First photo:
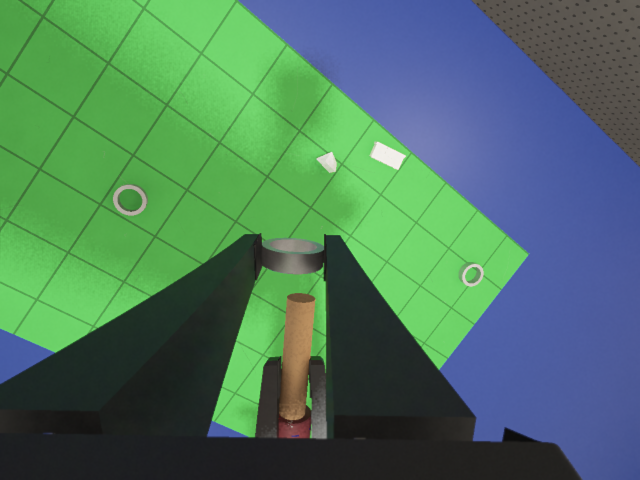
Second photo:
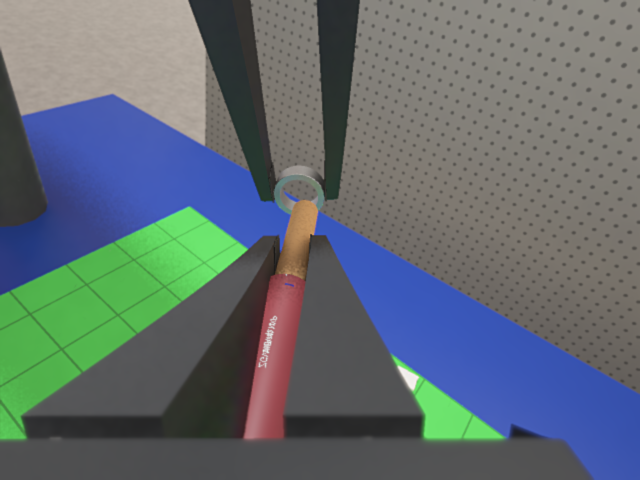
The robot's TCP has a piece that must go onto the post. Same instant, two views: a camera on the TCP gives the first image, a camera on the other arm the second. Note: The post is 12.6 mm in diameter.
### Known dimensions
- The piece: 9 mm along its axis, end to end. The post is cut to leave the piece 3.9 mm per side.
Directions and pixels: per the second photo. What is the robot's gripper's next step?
Swing the piece's back end 3° further from the camera, pivoting on its leading end. Move the piece 5 mm to the right. Then slide it straight on.
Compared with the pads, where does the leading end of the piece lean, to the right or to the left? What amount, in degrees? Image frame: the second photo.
left, 4°
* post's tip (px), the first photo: [301, 297]
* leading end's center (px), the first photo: [292, 264]
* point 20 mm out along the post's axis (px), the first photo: [304, 253]
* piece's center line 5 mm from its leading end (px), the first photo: [292, 253]
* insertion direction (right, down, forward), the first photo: [-0.09, 0.98, 0.19]
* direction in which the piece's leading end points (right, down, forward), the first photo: [-0.09, 0.97, 0.24]
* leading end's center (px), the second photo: [298, 196]
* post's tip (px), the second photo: [305, 211]
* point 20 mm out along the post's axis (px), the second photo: [309, 190]
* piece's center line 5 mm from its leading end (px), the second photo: [300, 191]
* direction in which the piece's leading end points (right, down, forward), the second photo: [-0.09, 0.64, -0.76]
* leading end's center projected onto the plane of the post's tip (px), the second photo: [294, 211]
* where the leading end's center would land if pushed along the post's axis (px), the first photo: [289, 296]
